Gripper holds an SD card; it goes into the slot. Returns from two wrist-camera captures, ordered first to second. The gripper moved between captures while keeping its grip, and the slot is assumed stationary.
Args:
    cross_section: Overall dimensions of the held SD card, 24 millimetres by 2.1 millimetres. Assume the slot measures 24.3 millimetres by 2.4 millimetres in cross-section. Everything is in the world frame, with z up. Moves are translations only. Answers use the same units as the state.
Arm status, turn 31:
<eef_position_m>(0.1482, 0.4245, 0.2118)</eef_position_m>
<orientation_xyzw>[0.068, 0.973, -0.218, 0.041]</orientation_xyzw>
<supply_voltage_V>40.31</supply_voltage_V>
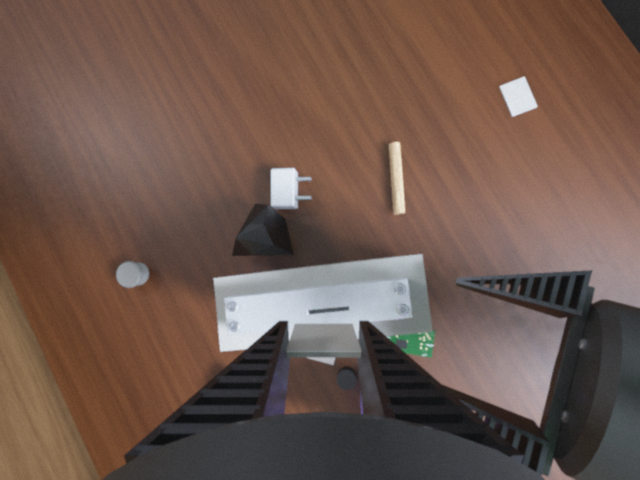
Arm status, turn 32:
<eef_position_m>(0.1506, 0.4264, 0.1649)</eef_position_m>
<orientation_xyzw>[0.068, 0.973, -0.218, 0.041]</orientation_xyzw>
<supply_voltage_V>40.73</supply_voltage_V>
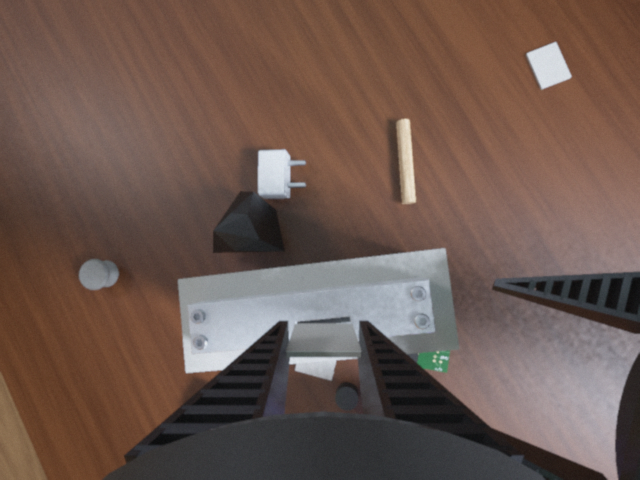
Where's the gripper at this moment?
(0.1506, 0.4264, 0.1649)
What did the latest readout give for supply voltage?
40.73 V
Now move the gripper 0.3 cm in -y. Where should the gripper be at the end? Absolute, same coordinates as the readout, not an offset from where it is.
(0.1506, 0.4234, 0.1649)
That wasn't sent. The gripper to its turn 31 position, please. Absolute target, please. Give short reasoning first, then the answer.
Now at (0.1506, 0.4264, 0.1649)
Move by (-0.0024, -0.0019, 0.0469)
x: 0.1506 - 0.0024 = 0.1482
y: 0.4264 - 0.0019 = 0.4245
z: 0.1649 + 0.0469 = 0.2118
So: (0.1482, 0.4245, 0.2118)
